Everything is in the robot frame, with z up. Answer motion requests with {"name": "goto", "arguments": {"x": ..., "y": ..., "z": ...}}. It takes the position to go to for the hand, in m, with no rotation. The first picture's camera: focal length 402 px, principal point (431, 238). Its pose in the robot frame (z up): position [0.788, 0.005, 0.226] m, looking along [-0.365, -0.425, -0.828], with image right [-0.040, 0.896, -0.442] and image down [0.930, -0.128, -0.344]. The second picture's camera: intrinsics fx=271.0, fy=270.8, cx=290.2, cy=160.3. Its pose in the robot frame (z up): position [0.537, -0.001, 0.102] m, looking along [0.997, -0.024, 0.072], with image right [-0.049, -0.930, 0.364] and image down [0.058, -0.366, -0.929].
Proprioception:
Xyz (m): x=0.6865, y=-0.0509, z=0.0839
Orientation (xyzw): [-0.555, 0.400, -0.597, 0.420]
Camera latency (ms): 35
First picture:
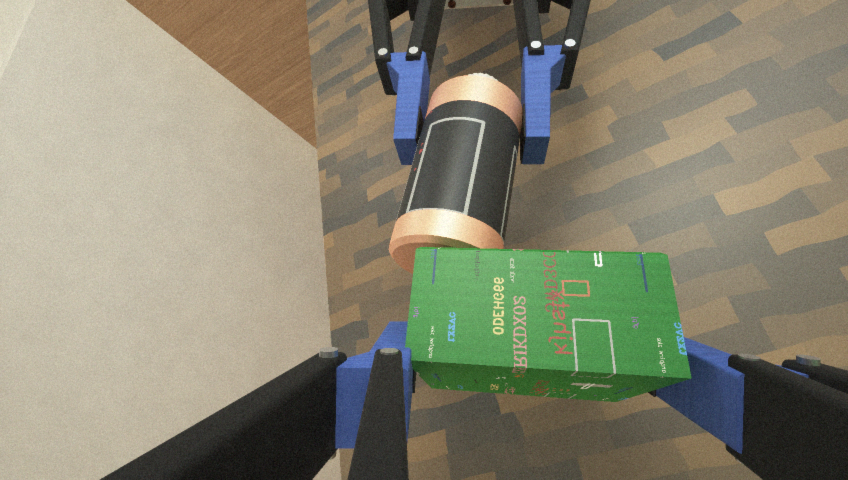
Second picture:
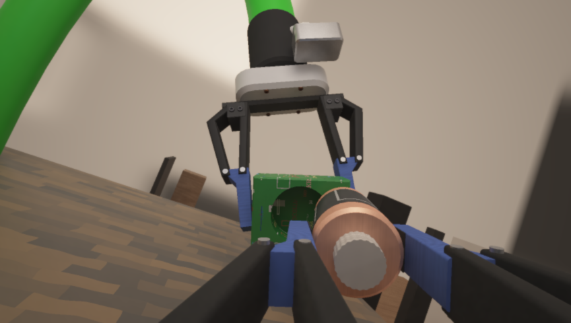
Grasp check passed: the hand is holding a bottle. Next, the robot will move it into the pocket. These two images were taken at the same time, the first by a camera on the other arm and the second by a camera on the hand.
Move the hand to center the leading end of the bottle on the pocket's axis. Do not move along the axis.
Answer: {"name": "goto", "arguments": {"x": 0.6877, "y": -0.0213, "z": 0.0711}}
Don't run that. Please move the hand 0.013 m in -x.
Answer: {"name": "goto", "arguments": {"x": 0.6735, "y": -0.0509, "z": 0.0839}}
